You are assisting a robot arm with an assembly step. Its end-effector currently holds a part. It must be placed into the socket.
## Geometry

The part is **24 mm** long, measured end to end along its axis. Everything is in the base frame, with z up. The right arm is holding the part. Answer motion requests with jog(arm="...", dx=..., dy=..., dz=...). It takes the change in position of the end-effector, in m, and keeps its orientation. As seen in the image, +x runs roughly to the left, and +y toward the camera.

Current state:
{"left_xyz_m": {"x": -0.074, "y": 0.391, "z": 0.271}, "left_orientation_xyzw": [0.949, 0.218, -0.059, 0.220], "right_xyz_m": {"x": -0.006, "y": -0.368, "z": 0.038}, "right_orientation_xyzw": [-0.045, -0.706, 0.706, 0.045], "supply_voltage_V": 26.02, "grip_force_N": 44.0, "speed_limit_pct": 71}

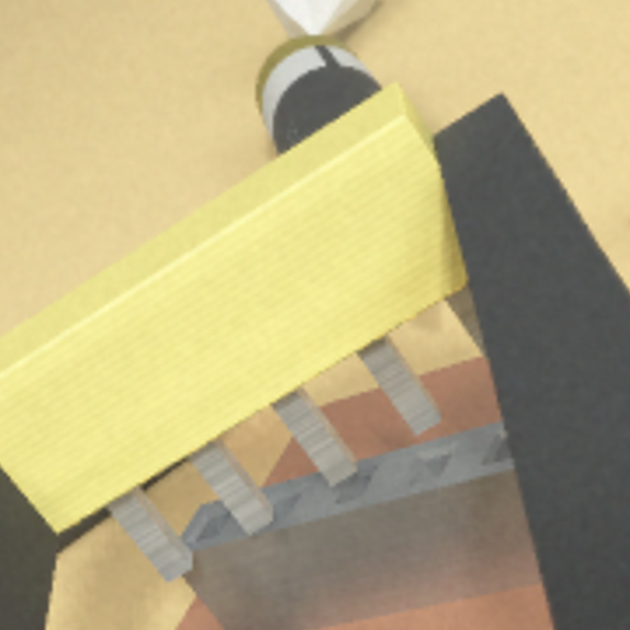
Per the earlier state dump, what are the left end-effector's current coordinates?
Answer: {"x": -0.074, "y": 0.391, "z": 0.271}
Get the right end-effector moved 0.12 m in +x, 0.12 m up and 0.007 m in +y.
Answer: jog(arm="right", dx=0.120, dy=0.007, dz=0.120)
